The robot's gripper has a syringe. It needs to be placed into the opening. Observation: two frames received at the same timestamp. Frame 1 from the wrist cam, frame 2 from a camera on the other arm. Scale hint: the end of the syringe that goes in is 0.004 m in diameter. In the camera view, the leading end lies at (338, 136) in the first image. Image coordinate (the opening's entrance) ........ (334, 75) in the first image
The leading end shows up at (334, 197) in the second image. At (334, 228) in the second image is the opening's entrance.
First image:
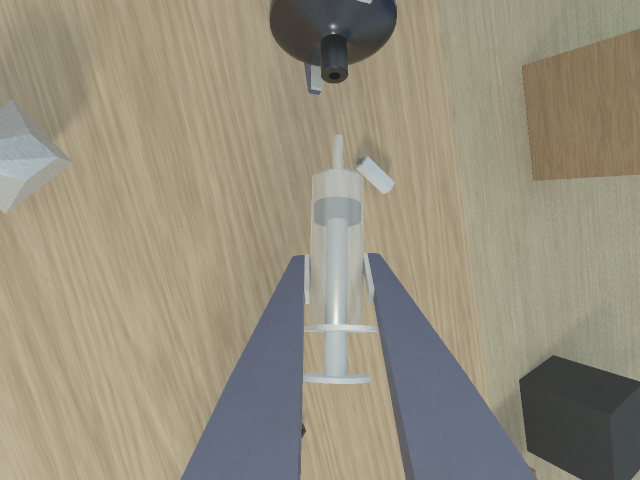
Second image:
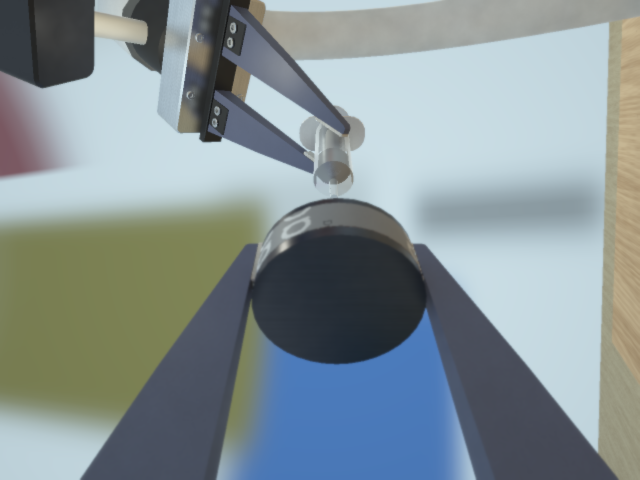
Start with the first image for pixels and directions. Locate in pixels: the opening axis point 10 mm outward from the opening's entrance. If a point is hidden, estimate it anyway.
(335, 99)
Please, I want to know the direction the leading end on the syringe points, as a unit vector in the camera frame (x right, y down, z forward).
[0.02, -0.97, 0.24]
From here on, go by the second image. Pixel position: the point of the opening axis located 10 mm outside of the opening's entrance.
(333, 213)
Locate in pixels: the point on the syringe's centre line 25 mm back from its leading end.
(333, 170)
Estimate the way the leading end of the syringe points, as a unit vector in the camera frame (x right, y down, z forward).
[-0.01, 0.59, -0.80]
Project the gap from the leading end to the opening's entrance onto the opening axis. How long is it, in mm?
24.6 mm
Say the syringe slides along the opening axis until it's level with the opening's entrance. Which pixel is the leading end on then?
(335, 230)
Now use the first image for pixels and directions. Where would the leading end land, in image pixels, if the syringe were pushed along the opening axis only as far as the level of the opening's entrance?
(336, 77)
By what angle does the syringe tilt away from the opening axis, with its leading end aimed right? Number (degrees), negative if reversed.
2
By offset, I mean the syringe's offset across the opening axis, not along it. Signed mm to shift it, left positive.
0.7 mm
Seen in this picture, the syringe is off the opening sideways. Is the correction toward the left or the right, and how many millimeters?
Toward the left, 0.7 mm
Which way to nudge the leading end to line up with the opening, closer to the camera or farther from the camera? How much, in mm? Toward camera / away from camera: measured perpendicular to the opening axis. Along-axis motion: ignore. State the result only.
0.8 mm closer
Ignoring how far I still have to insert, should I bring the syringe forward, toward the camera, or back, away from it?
I should bring it forward.
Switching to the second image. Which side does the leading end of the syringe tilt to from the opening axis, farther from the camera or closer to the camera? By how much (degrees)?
2° farther
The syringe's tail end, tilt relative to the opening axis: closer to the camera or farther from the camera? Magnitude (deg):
2° closer
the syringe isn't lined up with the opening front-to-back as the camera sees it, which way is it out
back, away from the camera
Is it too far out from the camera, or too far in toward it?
Too far out from the camera, 0.9 mm.
